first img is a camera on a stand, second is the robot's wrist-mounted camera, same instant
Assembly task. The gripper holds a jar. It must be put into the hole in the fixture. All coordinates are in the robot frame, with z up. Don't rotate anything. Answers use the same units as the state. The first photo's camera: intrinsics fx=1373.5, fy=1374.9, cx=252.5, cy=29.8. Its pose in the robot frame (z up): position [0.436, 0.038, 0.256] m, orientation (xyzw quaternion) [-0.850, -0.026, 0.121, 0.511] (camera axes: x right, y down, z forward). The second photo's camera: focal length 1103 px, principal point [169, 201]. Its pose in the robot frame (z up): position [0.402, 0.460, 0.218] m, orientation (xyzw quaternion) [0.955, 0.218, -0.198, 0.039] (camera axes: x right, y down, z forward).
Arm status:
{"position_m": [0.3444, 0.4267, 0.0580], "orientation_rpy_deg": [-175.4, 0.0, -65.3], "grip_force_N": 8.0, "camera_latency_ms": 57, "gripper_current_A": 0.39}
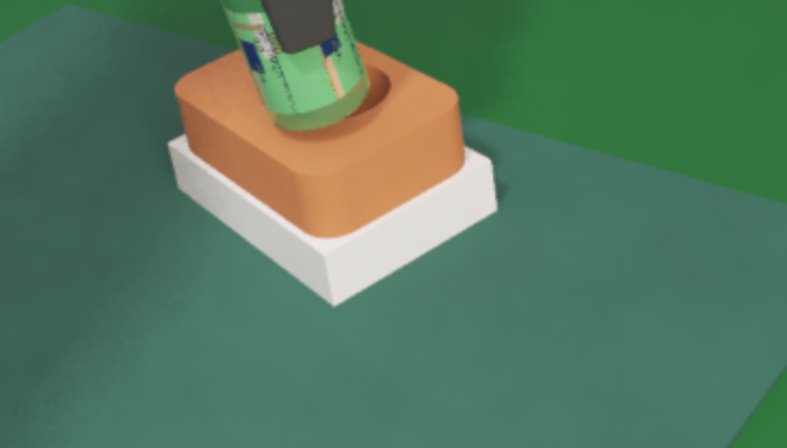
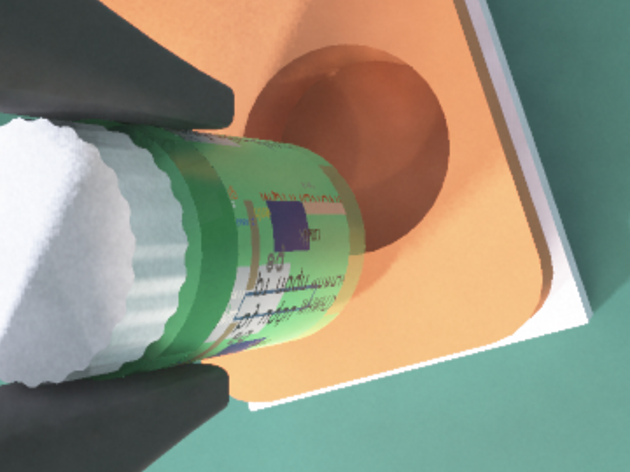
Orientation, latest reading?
[-175.4, 0.0, -65.3]
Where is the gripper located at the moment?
[0.3444, 0.4267, 0.0580]
